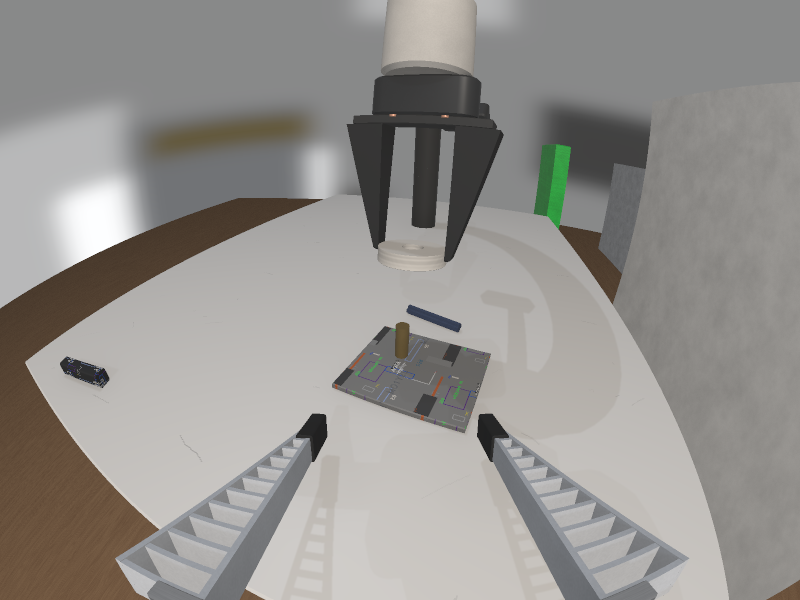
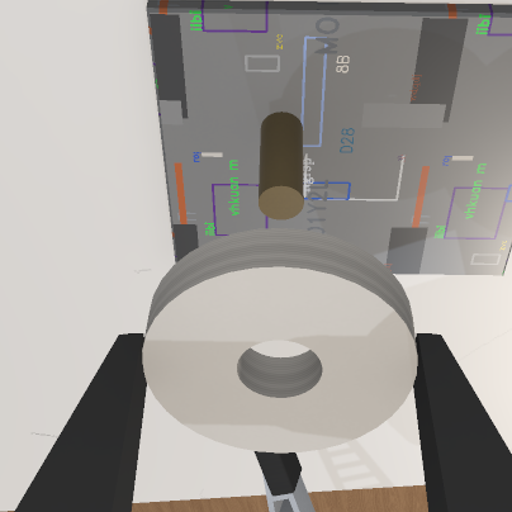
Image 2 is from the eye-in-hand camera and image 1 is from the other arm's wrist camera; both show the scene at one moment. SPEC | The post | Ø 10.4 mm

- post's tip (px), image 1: x=402, y=325
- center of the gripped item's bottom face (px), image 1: x=411, y=260
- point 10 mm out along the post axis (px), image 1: x=403, y=314
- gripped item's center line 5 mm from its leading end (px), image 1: x=412, y=253
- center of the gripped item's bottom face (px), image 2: x=280, y=329
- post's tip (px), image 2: x=281, y=203
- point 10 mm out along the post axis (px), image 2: x=280, y=234
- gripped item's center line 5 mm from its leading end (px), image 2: x=280, y=349
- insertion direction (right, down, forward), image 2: [0.01, -0.77, 0.64]
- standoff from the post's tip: 46.8 mm
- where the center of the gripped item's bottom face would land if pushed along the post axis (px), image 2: x=282, y=162
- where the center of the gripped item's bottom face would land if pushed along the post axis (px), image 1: x=408, y=318
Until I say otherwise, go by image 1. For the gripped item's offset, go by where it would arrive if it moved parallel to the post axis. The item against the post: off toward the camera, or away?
away
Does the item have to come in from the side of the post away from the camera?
Yes
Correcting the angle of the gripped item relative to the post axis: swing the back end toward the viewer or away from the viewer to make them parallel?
toward
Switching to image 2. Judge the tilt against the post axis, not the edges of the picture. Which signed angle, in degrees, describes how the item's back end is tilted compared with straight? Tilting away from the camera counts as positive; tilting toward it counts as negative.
-5°
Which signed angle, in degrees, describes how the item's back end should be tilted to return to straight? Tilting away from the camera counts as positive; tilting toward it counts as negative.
+5°
